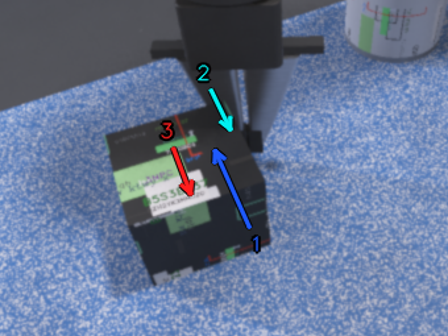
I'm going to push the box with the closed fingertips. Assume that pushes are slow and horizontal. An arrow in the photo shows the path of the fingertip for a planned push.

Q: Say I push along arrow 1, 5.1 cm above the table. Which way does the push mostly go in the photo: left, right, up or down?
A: up

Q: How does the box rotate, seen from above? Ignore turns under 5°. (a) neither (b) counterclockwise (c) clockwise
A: b
